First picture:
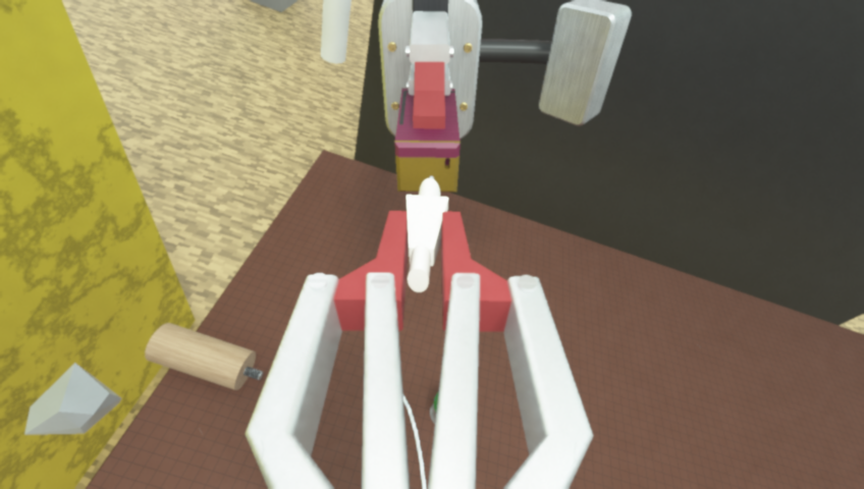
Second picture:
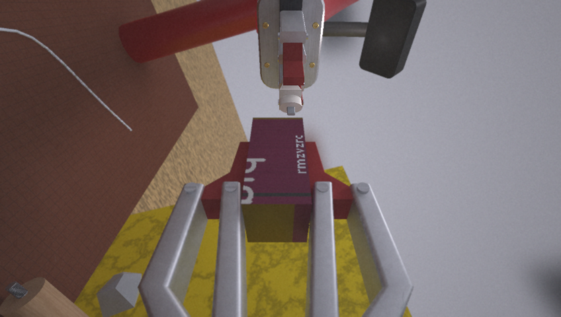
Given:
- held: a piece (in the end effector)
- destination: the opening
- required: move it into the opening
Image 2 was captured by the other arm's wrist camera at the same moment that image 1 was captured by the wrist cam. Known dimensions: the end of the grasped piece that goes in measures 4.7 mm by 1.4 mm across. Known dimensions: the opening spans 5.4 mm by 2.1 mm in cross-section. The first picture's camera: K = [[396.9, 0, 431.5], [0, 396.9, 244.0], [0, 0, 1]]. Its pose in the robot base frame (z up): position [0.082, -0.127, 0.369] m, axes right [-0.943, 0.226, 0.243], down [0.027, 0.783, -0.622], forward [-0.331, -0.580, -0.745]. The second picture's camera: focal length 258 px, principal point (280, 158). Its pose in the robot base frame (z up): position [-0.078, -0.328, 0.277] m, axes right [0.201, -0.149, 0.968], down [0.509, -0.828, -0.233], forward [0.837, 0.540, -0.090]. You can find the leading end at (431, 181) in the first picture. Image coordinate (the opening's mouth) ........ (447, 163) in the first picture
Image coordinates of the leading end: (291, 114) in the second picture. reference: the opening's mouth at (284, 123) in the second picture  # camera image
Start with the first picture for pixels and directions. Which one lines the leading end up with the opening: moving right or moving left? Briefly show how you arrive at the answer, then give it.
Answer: Leading end at (431, 181), opening at (447, 163)
Gap along the axis ≈ 18.1 mm
Pushed straight in, it lands at (431, 154)
Its miss has a component of 15.7 px left
Scale that way ≈ 2.48 px/mm
Offset = 15.7 / 2.48 = 6.3 mm
Answer: right
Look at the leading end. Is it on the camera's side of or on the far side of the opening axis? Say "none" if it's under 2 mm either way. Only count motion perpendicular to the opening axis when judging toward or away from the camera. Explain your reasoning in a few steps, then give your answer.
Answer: The first picture: leading end at (431, 181), opening at (447, 163)
The second picture: leading end at (291, 114), opening at (284, 123)
Let g be the gap along the axis, d the offset away from the first picture's camera, and s the offset to the right in the first picture
s ≈ -6.3 mm
In the first picture it looks 6.0 mm out along the axis: 0.55 g + 0.84 d + 0.03 s = 6.0
In the second picture it looks 3.9 mm across the axis (right is positive): -1.0 d + 0.07 s = 3.9
Solving: g = 17.9 mm, d = -4.3 mm
Answer: camera's side
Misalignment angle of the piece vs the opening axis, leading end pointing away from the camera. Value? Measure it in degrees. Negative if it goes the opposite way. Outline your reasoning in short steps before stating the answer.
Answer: If it were straight, the piece would be seen about 35° from end-on
It's seen about 36° from end-on
Its back end leans 36 - 35 = 1° away from the camera, so its leading end points towards the camera
Answer: -1
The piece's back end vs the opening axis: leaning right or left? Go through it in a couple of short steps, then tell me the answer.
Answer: Leading end at (431, 181)
30 mm back along its center line: (423, 237)
If it were straight, that would be at (431, 237)
The difference has a component of 7.3 px left
At about 3.19 px/mm, that's 7.3 / 3.19 = 2.3 mm
Its back end leans asin(2.3 / 30) = 4° that way, so its leading end points right
Answer: left
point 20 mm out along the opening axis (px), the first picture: (448, 193)
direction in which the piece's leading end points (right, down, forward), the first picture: [0.08, -0.70, 0.71]
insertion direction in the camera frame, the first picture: [0.00, -0.70, 0.71]
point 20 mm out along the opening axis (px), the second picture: (284, 102)
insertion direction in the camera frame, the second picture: [0.00, 0.69, -0.73]
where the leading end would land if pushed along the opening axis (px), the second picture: (292, 134)
